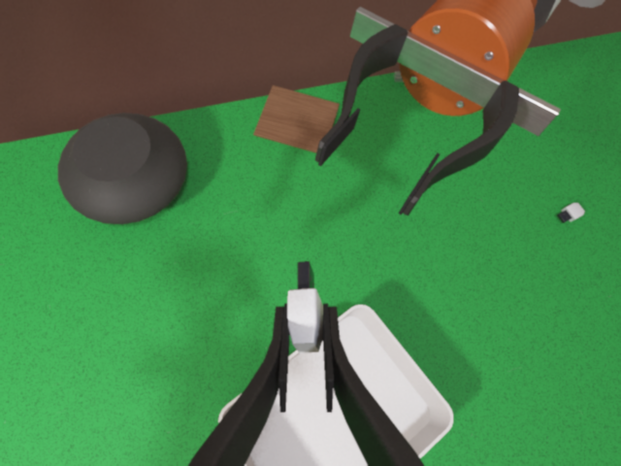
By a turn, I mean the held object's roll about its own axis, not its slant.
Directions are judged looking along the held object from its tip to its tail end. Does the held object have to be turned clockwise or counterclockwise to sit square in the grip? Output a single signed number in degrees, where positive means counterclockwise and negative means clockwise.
+10
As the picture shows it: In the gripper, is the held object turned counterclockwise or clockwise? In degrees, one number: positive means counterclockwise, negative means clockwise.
+10
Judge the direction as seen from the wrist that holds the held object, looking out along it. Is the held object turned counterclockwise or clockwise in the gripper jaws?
counterclockwise
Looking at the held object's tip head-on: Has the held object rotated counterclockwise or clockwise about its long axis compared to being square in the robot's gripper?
clockwise
